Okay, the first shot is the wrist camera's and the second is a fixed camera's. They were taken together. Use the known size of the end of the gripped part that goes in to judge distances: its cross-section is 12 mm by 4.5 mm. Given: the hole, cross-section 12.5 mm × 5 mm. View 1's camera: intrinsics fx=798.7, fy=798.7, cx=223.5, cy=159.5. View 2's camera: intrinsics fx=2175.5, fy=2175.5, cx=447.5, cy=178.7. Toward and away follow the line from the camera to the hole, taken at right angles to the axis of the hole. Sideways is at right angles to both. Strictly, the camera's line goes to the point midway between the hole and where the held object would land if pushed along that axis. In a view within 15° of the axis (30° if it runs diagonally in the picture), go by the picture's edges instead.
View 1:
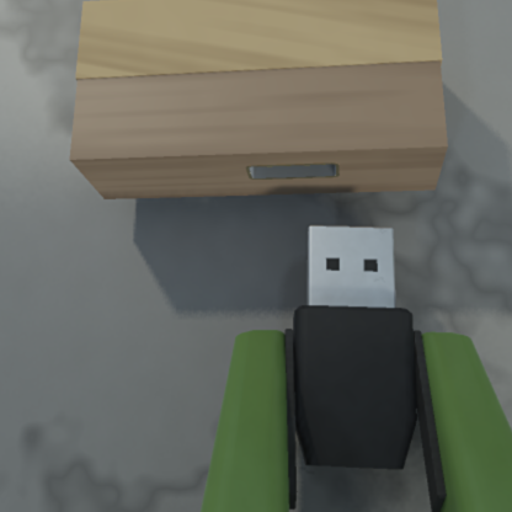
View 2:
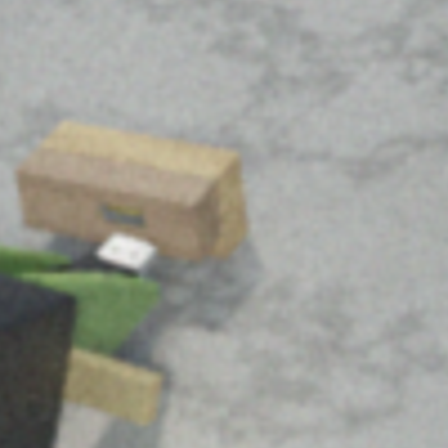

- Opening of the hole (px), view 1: (292, 171)
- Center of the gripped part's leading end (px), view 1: (349, 230)
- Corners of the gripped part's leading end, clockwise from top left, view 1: (308, 224), (393, 226), (388, 235), (307, 233)
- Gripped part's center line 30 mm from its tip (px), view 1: (352, 449)
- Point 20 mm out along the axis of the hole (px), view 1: (294, 307)
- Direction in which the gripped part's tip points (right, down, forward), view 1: [0.04, -0.93, 0.36]
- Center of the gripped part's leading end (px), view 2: (136, 248)
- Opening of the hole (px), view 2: (123, 215)
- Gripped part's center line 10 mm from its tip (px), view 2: (116, 269)
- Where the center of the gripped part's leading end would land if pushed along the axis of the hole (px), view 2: (151, 231)
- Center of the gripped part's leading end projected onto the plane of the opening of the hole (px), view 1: (347, 177)
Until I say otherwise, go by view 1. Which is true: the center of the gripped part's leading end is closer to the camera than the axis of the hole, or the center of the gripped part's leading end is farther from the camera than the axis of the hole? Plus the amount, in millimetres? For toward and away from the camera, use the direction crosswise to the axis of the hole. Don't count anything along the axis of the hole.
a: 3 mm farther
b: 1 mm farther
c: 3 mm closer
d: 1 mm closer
a
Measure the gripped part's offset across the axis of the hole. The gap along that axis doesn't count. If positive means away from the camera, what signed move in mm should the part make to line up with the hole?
-3 mm
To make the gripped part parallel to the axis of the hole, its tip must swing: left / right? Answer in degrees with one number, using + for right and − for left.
-1
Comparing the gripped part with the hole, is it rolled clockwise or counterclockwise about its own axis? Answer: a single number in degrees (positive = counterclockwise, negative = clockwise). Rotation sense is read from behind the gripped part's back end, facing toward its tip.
-6
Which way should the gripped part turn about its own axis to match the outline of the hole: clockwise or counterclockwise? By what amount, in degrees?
Counterclockwise, 6 deg
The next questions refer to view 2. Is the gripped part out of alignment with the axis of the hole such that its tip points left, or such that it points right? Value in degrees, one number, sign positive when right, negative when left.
1
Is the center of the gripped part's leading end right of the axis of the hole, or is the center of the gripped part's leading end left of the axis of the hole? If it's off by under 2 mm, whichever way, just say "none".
Right
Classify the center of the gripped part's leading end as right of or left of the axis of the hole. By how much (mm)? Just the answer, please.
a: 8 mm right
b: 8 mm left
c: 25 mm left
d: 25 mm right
a
